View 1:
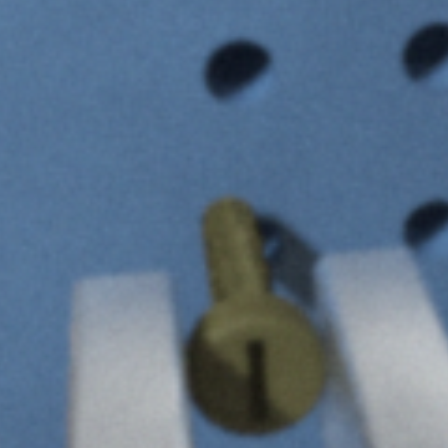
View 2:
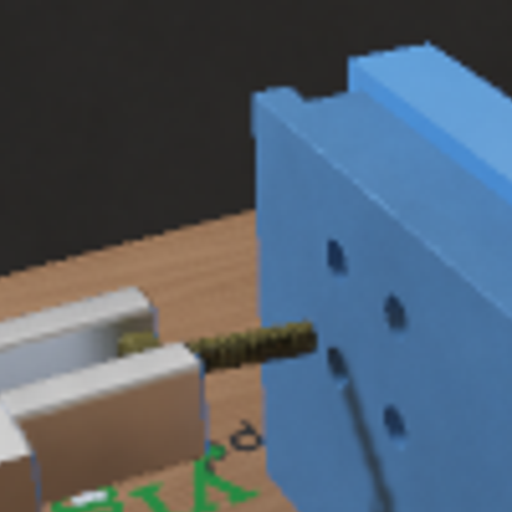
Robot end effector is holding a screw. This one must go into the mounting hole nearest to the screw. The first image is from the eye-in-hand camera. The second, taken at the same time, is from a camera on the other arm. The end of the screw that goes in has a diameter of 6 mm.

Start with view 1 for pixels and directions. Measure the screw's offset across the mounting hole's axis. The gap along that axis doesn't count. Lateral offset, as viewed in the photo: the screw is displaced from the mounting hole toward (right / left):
Left

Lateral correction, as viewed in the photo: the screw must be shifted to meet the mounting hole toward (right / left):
Right

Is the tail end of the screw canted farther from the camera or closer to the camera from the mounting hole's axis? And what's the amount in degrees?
6 degrees closer

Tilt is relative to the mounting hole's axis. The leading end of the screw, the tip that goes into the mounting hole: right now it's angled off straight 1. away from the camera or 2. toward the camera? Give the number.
1

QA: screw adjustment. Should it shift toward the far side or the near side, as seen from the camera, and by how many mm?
Far side, 6.0 mm

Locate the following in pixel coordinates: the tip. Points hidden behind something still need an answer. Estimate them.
(228, 221)

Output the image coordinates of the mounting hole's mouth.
(251, 248)

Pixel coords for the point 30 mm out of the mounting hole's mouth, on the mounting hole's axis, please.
(284, 416)

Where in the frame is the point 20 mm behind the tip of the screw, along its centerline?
(244, 308)

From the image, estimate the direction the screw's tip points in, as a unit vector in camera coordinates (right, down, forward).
[-0.01, -0.34, 0.94]

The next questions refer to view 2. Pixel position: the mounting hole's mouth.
(337, 367)

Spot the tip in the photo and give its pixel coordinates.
(310, 337)

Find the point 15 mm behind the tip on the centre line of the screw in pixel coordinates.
(228, 351)

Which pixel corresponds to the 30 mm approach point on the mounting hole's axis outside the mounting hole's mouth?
(175, 414)

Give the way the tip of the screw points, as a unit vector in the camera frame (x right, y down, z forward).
[0.81, -0.19, 0.55]

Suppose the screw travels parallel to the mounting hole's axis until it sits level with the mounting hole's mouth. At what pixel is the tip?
(330, 331)

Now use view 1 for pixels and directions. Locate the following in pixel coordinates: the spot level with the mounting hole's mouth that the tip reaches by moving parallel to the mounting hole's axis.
(225, 204)
